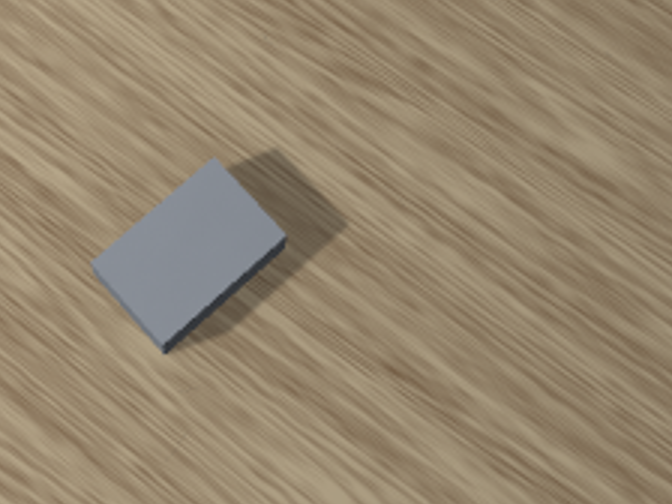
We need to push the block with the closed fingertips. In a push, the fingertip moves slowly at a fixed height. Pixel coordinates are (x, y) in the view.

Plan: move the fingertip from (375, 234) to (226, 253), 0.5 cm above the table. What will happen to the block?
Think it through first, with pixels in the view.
In the view, it goes mostly left.
The center of mass is at (189, 255).
The push's line passes through the center of mass.
Pushing left, through the center of mass, slides it with almost no turn.
Answer: It slides along with almost no turn.
